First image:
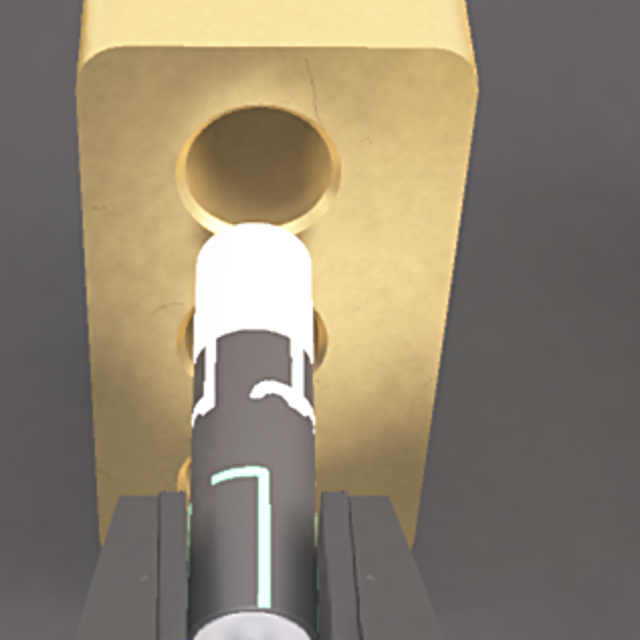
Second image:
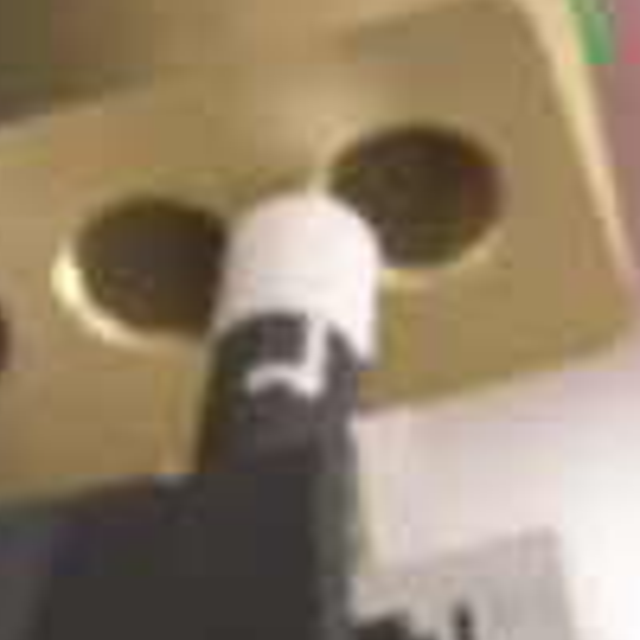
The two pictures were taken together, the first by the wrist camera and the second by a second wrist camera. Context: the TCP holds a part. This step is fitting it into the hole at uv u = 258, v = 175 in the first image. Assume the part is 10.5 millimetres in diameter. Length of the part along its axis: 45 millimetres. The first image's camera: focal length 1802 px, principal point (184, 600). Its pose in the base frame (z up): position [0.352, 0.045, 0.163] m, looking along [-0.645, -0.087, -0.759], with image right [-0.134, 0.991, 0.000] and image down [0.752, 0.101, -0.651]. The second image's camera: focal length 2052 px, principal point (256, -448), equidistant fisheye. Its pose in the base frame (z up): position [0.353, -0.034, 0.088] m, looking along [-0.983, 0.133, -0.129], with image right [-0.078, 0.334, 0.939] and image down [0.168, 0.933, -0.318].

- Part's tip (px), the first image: (253, 264)
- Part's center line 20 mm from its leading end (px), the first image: (253, 423)
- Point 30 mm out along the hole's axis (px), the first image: (264, 405)
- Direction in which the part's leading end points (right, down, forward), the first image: [0.03, -0.79, 0.61]
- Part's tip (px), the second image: (301, 251)
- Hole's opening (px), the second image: (411, 206)
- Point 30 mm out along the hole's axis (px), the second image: (425, 479)
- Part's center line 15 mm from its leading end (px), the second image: (285, 380)
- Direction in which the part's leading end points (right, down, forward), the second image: [0.09, -0.29, 0.95]
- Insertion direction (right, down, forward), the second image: [0.04, -0.28, 0.96]
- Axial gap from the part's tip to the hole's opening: 2 mm
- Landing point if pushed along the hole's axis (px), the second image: (302, 234)
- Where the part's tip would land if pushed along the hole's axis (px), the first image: (253, 250)
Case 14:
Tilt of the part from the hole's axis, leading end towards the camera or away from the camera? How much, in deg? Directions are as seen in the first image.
3° towards
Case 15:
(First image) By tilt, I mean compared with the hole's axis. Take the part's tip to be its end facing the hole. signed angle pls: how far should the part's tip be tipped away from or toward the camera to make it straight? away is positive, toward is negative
+3°
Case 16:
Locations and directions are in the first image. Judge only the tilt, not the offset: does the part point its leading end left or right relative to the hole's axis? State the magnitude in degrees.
1° right
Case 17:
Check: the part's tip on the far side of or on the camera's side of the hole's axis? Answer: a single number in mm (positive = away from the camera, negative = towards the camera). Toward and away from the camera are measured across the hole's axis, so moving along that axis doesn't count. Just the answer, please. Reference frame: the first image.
8
